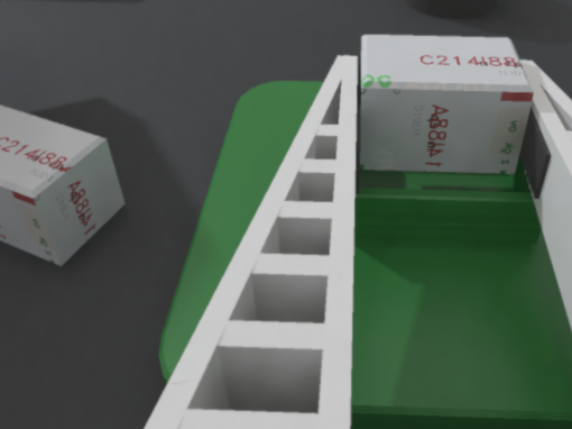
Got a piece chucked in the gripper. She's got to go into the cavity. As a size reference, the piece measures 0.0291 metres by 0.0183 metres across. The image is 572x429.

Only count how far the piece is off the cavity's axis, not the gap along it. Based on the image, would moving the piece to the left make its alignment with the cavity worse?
Yes
